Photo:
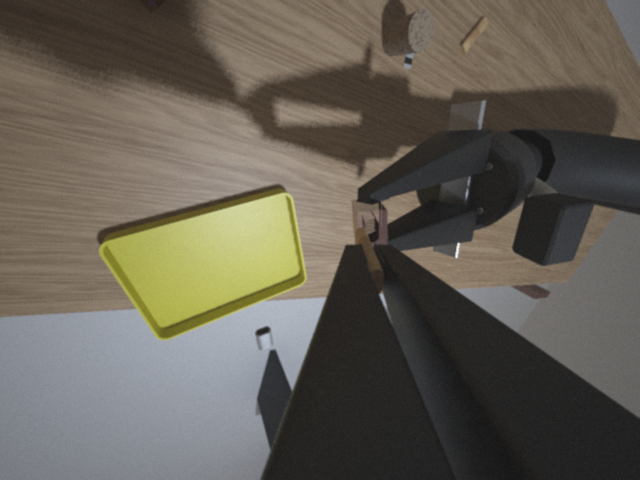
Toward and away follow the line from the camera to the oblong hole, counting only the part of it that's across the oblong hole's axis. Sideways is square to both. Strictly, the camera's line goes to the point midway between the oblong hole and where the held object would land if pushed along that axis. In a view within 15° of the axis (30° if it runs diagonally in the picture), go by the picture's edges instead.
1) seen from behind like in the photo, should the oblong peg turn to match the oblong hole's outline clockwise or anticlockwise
anticlockwise
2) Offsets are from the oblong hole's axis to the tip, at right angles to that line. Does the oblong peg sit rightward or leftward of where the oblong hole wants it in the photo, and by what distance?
Leftward, 7 mm
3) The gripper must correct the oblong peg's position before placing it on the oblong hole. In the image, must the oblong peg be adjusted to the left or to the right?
To the right
